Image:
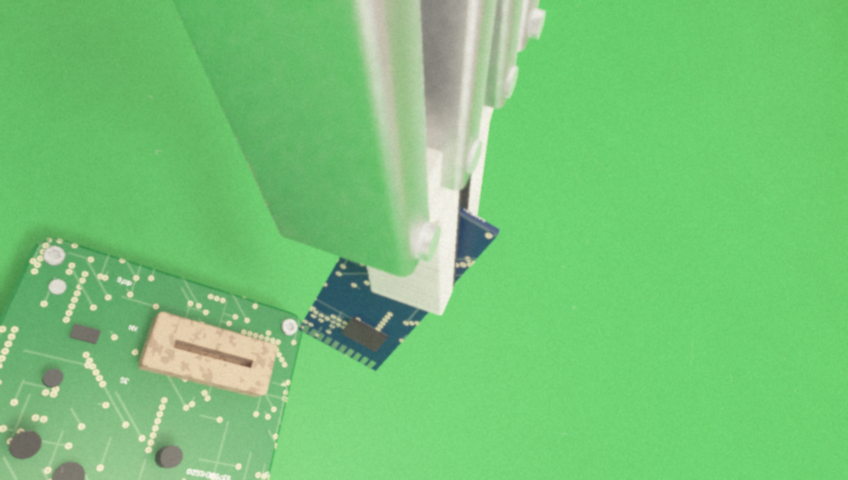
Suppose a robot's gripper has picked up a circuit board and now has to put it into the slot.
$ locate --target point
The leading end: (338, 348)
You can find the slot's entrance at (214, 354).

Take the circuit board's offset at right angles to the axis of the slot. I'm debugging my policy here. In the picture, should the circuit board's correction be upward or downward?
Upward
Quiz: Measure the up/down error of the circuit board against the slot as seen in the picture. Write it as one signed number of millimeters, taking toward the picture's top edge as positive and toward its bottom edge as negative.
-11.0 mm
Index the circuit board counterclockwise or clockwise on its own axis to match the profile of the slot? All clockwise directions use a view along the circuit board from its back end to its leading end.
Counterclockwise
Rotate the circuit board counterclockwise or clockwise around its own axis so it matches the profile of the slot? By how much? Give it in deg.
Counterclockwise, 18 degrees
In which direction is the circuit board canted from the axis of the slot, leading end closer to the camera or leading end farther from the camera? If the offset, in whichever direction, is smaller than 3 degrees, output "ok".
ok
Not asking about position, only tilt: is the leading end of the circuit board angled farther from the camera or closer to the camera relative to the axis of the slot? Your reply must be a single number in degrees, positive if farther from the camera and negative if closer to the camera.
1
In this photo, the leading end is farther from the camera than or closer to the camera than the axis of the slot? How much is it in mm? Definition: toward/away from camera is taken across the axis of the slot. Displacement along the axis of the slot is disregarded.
Farther, 15.1 mm
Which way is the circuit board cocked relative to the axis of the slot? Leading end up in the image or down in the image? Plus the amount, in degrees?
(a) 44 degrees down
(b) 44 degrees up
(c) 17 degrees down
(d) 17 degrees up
c
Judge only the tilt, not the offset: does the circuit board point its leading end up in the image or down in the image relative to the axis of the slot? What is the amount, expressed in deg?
Down, 17 degrees
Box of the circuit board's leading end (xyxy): [297, 324, 377, 371]
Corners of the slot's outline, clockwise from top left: (176, 339), (253, 360), (251, 368), (173, 347)
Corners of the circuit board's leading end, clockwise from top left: (300, 324), (377, 366), (375, 371), (297, 329)
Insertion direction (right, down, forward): [-0.55, 0.29, 0.78]
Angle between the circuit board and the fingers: 24 degrees
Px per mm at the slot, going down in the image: 3.5
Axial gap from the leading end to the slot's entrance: 41.5 mm
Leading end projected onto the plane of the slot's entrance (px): (276, 369)
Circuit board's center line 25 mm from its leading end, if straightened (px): (390, 330)
